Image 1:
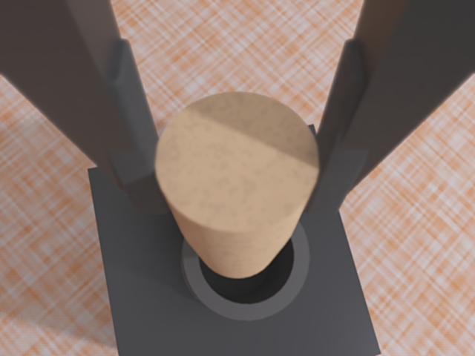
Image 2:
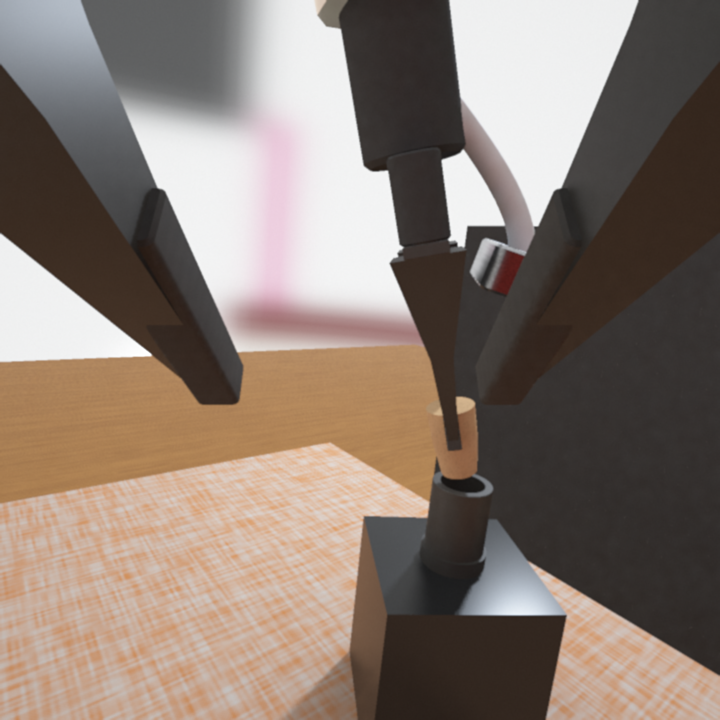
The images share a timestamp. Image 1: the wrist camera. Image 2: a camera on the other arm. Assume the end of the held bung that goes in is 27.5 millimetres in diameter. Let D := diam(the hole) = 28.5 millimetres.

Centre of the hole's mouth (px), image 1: [246, 253]
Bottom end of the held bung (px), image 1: [237, 237]
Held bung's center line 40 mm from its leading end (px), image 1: [237, 164]
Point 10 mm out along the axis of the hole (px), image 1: [251, 252]
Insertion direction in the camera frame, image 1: [-0.10, 0.23, 0.97]
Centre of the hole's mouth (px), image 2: [462, 482]
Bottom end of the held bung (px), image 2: [459, 470]
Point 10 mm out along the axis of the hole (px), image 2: [464, 467]
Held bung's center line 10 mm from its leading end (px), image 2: [457, 455]
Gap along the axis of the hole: 9.6 mm
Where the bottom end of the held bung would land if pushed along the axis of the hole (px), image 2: [457, 484]
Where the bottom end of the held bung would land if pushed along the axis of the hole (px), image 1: [234, 240]

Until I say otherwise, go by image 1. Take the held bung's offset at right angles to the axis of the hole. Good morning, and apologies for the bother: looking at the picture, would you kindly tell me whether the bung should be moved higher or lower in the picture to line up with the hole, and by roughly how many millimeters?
Lower, by 3.9 mm

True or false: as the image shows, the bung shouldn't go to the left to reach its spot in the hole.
True

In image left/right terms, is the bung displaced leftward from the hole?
Yes

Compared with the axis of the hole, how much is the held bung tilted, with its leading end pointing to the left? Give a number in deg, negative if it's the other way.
-5

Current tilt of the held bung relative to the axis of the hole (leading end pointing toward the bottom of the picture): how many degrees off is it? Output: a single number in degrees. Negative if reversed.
15

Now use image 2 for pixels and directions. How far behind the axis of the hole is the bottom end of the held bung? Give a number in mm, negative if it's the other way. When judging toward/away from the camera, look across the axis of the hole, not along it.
-4.3
